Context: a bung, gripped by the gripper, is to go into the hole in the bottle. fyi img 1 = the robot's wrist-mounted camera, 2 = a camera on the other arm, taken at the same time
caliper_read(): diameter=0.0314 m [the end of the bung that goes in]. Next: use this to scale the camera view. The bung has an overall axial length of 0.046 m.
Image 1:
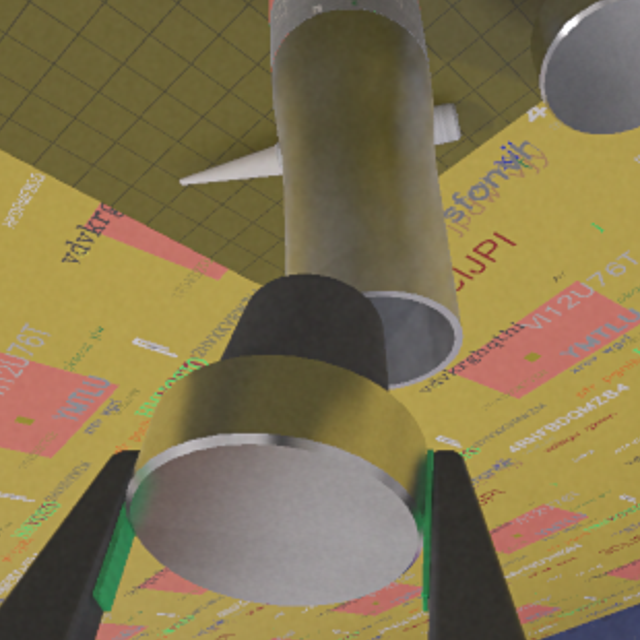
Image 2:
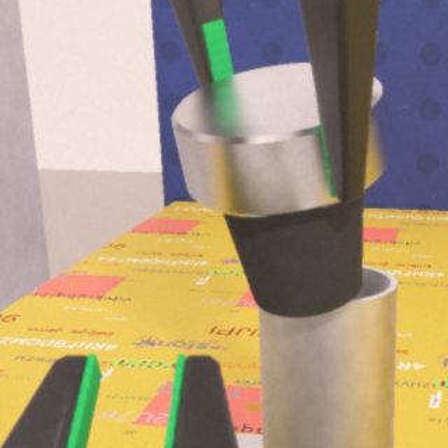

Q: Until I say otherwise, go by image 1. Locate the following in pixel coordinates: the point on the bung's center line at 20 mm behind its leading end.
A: [300, 407]
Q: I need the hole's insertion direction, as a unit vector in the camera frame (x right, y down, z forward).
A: [-0.13, -0.88, 0.47]
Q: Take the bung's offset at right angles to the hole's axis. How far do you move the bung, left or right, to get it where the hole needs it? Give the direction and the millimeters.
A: 11.8 mm right
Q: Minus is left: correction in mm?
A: 11.8 mm
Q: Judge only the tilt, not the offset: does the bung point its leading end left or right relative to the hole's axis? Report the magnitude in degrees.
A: 8° right
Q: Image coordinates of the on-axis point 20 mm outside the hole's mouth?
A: [385, 431]
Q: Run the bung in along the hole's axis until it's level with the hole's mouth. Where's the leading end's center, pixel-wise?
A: [313, 314]
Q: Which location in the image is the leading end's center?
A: [314, 329]
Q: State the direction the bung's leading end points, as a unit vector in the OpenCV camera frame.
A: [0.00, -0.75, 0.66]
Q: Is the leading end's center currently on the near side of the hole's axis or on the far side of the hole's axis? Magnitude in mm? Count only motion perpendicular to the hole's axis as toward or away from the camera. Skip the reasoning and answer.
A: 11.6 mm to the near side
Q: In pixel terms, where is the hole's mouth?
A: [377, 345]
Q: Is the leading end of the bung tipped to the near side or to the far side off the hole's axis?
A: Far side
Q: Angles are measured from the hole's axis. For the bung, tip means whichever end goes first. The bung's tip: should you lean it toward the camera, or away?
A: toward
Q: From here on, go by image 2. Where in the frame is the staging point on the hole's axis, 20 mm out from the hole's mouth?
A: [327, 203]
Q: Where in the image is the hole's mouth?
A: [327, 281]
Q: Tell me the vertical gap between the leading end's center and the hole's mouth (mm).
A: 3.5
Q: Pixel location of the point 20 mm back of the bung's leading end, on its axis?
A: [294, 210]
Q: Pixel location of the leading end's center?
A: [307, 287]
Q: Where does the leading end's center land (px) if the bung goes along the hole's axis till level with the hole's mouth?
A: [308, 301]
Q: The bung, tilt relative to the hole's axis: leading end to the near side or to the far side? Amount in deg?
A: 13° to the far side
